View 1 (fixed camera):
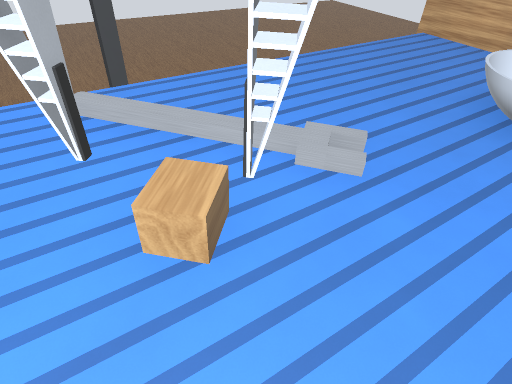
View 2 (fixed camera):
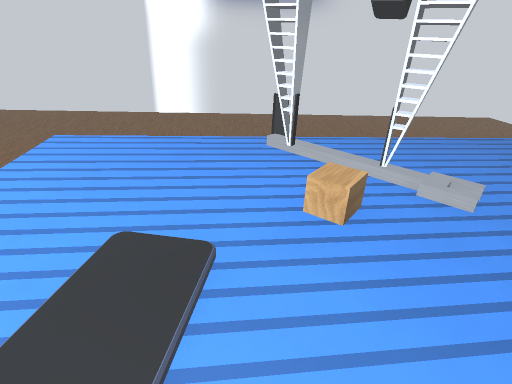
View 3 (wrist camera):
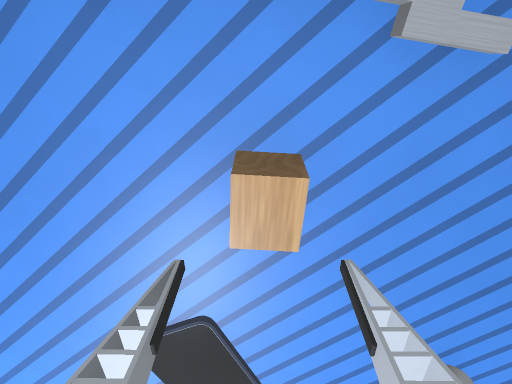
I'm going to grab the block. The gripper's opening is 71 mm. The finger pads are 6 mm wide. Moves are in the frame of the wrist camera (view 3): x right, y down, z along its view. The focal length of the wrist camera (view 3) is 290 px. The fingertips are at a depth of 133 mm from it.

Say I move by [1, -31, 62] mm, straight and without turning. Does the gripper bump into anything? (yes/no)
yes

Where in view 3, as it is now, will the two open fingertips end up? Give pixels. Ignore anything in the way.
[209, 194] and [314, 194]

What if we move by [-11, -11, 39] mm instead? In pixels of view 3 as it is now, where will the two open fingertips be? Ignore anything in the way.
[182, 229] and [302, 228]

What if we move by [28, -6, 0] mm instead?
[246, 251] and [402, 251]
